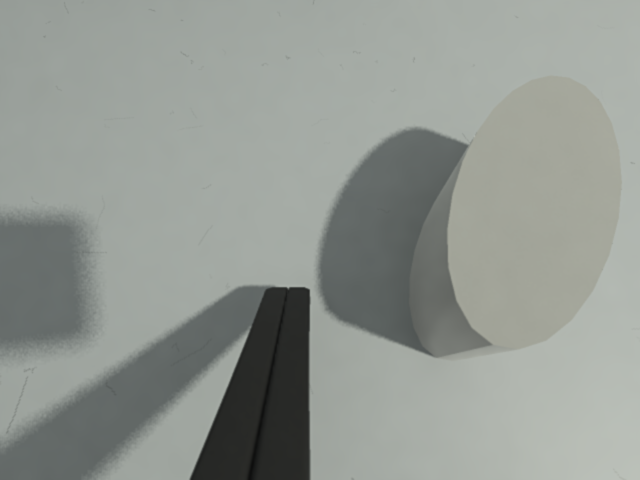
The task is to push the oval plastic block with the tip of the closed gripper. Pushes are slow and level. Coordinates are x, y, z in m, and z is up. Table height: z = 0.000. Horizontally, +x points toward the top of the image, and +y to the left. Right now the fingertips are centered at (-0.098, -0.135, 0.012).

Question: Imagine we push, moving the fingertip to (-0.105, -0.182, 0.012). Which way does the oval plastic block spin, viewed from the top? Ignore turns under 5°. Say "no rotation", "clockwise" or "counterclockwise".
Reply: counterclockwise

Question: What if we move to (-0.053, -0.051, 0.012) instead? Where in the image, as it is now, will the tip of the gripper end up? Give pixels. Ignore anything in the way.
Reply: (42, 161)
